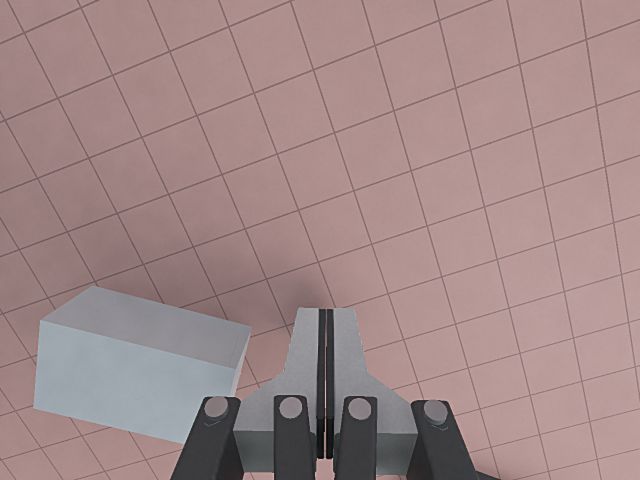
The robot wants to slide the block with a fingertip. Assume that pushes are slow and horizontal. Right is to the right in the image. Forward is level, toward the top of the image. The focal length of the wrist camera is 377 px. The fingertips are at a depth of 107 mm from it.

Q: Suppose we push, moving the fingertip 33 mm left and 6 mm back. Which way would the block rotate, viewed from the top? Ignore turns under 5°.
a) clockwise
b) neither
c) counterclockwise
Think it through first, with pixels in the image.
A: The push goes from [326, 330] to [212, 348].
In the image, it goes mostly left.
The center of mass is at [150, 364]. Projected to the push's height, it's at [155, 358].
The push's line passes through the center of mass.
Pushing left, through the center of mass, slides it with almost no turn.
Answer: b
